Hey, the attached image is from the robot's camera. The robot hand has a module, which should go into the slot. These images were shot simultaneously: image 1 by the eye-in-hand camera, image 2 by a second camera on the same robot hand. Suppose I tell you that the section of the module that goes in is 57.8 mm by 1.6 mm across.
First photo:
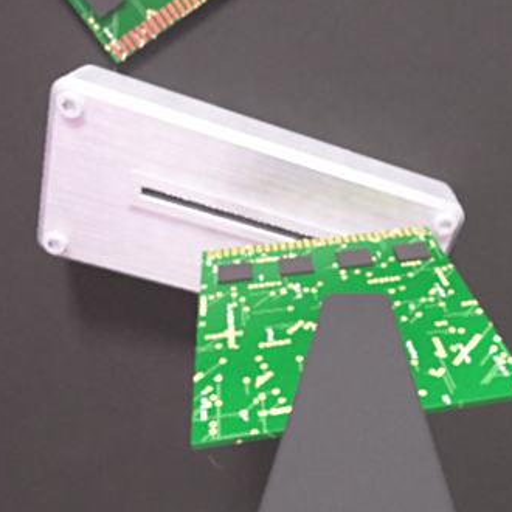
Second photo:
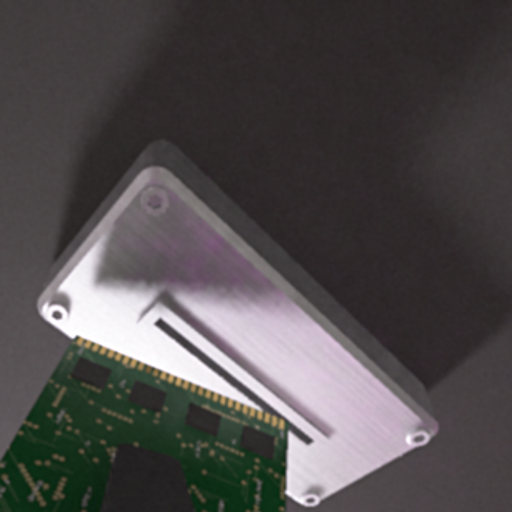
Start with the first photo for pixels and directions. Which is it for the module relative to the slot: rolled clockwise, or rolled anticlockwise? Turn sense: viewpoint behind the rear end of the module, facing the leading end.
Anticlockwise

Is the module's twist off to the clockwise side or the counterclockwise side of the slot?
counterclockwise

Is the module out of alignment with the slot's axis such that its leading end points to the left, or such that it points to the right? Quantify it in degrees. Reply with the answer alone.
8° left

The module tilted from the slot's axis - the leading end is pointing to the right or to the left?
Left

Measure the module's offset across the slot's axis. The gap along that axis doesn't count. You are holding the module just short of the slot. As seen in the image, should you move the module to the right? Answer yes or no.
No

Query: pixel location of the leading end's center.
[317, 241]

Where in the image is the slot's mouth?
[254, 224]

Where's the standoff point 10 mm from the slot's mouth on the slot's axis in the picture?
[250, 240]

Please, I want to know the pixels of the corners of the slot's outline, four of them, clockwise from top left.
[141, 186], [360, 251], [356, 259], [140, 195]

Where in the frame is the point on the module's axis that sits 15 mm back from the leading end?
[325, 269]

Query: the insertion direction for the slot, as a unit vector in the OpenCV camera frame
[-0.06, -0.52, 0.85]

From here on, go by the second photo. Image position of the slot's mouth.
[239, 386]

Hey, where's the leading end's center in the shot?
[182, 380]

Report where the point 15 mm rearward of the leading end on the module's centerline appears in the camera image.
[173, 415]

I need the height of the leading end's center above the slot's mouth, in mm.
8.1

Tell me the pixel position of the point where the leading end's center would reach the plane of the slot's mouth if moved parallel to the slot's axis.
[184, 361]

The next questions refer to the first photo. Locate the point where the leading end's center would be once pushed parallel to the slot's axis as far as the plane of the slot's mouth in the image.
[317, 228]

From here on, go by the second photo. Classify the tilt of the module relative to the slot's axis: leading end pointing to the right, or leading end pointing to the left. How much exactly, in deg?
6° right
